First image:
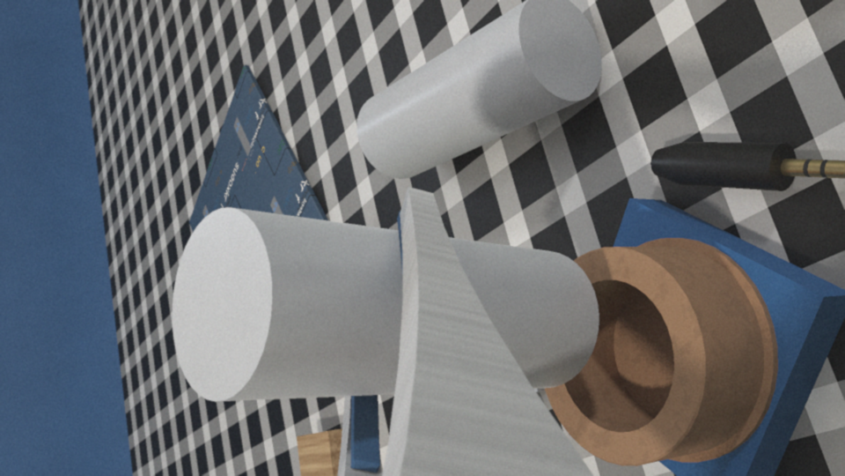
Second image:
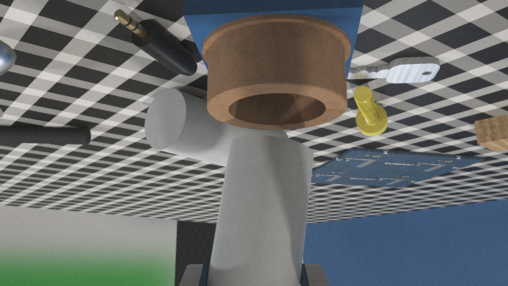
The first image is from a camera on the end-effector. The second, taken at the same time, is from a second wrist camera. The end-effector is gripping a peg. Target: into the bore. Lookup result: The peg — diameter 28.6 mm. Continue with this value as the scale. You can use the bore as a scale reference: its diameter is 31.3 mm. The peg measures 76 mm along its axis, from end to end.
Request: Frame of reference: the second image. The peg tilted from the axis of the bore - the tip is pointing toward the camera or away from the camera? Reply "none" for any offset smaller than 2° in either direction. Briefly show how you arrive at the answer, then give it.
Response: If it were straight, the peg would be seen about 75° from end-on
It's seen about 71° from end-on
Its rear end leans 75 - 71 = 4° toward the camera, so its tip points away from the camera
Final answer: away

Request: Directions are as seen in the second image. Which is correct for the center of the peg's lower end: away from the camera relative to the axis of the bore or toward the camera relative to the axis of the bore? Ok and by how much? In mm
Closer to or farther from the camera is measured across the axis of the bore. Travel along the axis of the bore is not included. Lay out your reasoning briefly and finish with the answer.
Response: The second image: tip at (271, 150), bore at (276, 110)
The first image: tip at (542, 318), bore at (611, 355)
Let g be the gap along the axis, d the offset away from the second image's camera, and s the offset to the right in the second image
s ≈ -1.9 mm
In the second image it looks 13.5 mm out along the axis: 0.95 g + 0.33 d = 13.5
In the first image it looks -9.1 mm across the axis (down is positive): -0.61 d + 0.79 s = -9.1
Solving: g = 9.9 mm, d = 12.5 mm
Final answer: 12.5 mm away

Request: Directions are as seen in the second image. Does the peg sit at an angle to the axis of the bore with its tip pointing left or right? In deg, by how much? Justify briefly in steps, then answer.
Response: Tip at (271, 150)
30 mm back along its center line: (259, 238)
If it were straight, that would be at (272, 239)
The difference has a component of 12.7 px left
At about 3.1 px/mm, that's 12.7 / 3.1 = 4.1 mm
Its rear end leans asin(4.1 / 30) = 8° that way, so its tip points right
Final answer: 8° right
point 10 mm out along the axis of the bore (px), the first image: (577, 359)
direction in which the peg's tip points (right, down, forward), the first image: [0.73, 0.10, 0.68]
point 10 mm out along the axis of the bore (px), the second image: (277, 140)
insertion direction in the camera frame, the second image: [0.00, -0.96, 0.26]
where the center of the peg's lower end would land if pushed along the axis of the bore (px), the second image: (271, 122)
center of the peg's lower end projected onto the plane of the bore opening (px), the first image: (575, 316)
